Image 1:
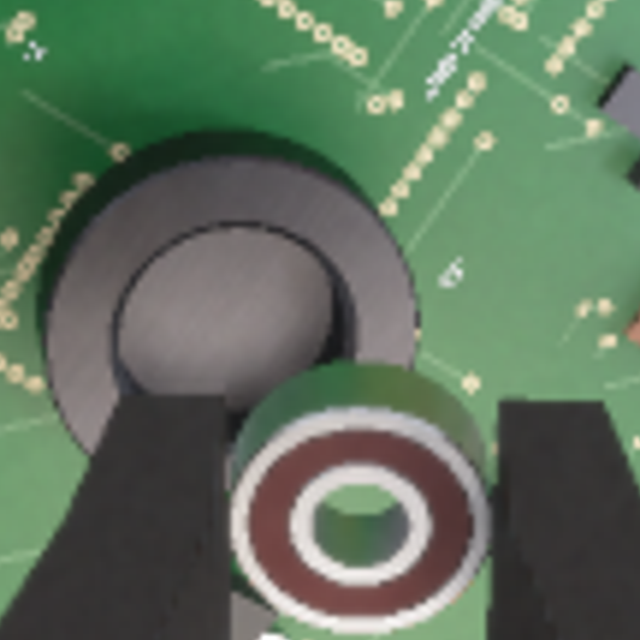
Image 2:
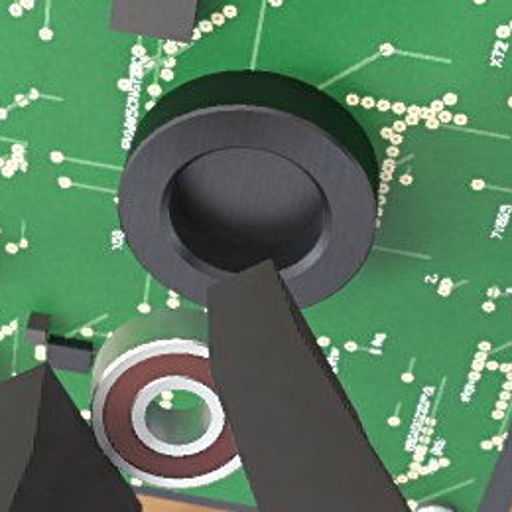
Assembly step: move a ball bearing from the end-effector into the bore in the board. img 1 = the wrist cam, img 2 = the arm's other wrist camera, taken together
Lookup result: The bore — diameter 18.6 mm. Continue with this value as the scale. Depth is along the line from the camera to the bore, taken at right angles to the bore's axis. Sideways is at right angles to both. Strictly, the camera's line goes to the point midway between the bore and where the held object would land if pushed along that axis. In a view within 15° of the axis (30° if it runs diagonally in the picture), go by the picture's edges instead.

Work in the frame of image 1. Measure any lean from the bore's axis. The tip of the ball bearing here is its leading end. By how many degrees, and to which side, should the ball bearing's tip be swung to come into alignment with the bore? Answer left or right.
13 degrees, left
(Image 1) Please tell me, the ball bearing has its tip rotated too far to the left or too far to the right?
Too far to the right.
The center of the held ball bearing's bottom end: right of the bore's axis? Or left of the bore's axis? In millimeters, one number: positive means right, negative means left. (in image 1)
4.8
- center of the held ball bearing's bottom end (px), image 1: [360, 474]
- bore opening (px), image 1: [235, 342]
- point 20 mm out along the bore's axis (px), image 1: [276, 445]
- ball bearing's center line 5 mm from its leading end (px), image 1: [360, 512]
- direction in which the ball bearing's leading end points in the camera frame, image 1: [-0.01, -0.52, 0.85]
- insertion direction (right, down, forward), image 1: [-0.21, -0.42, 0.88]
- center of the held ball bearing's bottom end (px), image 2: [178, 382]
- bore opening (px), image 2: [245, 218]
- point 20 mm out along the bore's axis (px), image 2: [226, 330]
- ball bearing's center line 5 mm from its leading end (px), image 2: [178, 408]
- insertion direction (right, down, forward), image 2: [0.13, -0.67, 0.73]
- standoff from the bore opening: 26.2 mm
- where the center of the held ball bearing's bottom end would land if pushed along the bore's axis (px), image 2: [208, 232]
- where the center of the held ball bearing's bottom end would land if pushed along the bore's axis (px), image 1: [296, 336]
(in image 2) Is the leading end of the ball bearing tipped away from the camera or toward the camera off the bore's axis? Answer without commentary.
away
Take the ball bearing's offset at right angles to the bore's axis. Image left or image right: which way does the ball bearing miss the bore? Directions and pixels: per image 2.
Image left
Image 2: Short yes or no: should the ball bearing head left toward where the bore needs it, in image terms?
No
